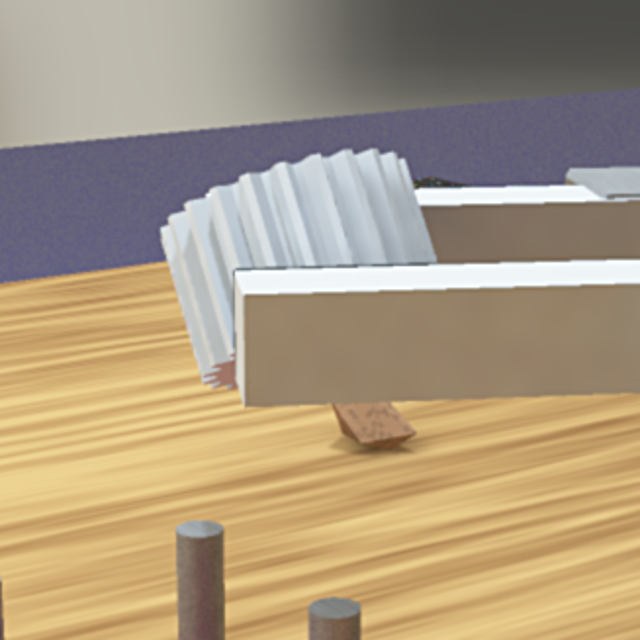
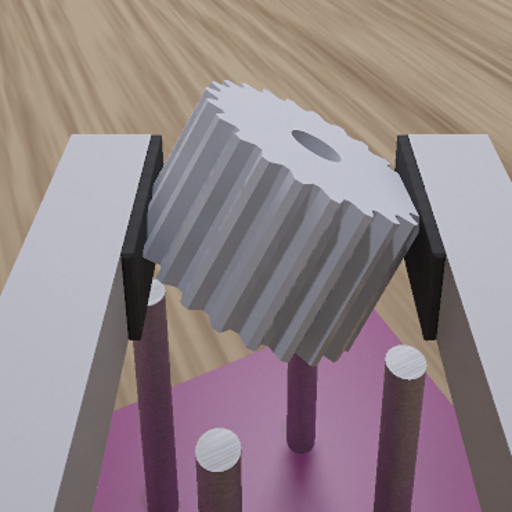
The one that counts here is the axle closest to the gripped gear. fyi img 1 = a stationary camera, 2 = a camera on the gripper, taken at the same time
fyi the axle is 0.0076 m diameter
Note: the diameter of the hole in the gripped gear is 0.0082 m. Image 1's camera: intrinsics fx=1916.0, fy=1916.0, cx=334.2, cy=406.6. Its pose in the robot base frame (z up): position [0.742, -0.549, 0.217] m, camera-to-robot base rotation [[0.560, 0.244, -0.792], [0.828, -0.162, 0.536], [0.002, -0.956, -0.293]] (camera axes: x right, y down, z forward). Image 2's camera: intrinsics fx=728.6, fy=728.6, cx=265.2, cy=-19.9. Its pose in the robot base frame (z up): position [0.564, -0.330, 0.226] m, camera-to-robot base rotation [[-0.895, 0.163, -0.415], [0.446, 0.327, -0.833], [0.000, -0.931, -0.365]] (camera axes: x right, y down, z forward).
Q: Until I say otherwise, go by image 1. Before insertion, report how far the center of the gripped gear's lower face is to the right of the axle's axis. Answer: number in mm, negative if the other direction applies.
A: -1.1
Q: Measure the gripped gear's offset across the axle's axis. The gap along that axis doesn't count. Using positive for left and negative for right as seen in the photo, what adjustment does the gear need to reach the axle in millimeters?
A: -1.1 mm
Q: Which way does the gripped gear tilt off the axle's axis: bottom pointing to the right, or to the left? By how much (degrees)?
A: Right, 16.5°
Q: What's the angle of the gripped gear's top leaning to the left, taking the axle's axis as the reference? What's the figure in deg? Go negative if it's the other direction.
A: 16.5
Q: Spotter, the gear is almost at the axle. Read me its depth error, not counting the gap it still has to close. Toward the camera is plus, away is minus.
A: -4.8 mm
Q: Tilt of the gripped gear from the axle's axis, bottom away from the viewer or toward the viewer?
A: Toward
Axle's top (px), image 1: [334, 607]
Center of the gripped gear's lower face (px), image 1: [327, 346]
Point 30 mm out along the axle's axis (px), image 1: [335, 405]
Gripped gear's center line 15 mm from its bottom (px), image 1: [297, 245]
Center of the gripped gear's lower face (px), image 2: [245, 270]
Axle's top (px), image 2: [218, 449]
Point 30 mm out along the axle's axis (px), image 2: [213, 310]
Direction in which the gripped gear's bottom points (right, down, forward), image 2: [-0.47, 0.87, 0.10]
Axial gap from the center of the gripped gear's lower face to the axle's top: 37.0 mm
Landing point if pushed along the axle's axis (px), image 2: [247, 446]
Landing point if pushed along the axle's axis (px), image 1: [327, 594]
